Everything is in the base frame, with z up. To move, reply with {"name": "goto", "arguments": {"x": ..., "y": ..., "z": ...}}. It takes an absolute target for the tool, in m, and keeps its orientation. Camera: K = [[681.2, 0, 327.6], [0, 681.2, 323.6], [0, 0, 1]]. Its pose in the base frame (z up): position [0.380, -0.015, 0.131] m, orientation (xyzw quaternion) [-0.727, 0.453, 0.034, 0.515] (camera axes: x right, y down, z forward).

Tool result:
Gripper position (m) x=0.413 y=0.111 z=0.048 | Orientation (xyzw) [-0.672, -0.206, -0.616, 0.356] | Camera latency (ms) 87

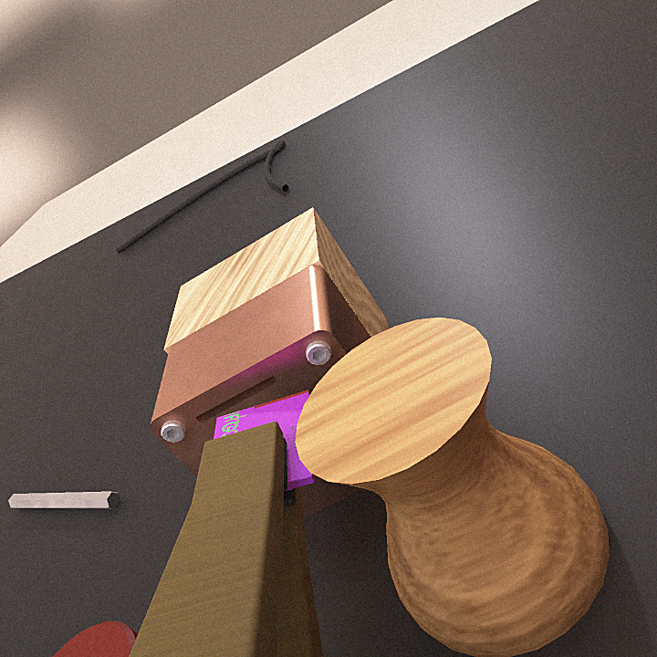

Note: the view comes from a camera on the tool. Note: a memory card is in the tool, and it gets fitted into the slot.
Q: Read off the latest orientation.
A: [-0.672, -0.206, -0.616, 0.356]
